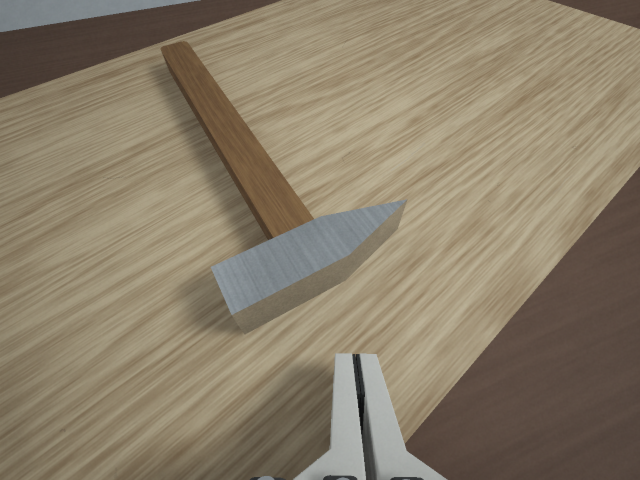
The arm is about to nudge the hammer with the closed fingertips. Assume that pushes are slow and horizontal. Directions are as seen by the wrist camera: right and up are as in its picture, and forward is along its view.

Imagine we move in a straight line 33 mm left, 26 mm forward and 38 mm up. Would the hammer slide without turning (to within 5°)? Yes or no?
No
